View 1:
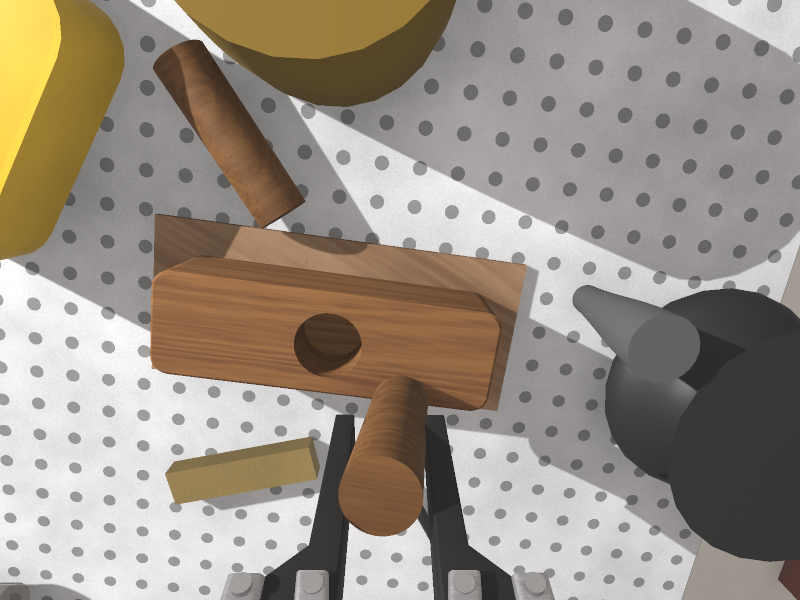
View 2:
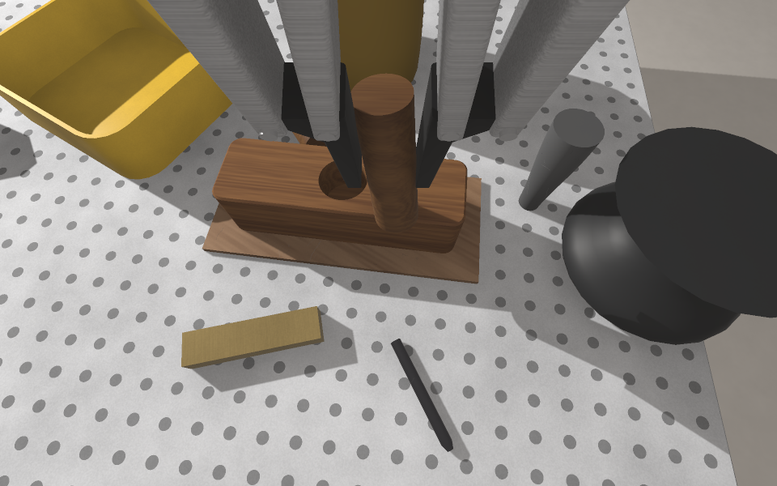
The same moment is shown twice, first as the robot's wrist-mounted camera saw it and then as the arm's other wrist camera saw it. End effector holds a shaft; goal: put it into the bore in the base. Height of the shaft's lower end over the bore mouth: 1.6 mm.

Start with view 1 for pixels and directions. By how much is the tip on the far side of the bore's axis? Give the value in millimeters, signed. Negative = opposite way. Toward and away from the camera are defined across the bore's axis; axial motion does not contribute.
18.0

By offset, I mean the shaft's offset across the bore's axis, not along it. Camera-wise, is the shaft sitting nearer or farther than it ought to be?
farther

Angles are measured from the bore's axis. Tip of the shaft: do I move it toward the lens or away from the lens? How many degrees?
Toward the lens, 6°

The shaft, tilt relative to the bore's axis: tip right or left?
right

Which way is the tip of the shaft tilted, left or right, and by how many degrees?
Right, 6 degrees
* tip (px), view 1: (400, 402)
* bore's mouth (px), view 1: (327, 345)
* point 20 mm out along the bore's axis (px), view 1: (320, 366)
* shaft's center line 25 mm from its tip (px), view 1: (394, 428)
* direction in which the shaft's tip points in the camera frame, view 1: [0.07, -0.14, 0.99]
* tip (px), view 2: (396, 214)
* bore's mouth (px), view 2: (343, 179)
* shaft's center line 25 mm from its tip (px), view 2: (392, 180)
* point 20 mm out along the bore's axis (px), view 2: (338, 153)
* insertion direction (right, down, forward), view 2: [0.00, 0.42, 0.91]
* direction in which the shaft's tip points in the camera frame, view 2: [0.09, 0.51, 0.85]
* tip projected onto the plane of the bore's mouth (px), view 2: (396, 216)
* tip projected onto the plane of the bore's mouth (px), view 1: (400, 400)
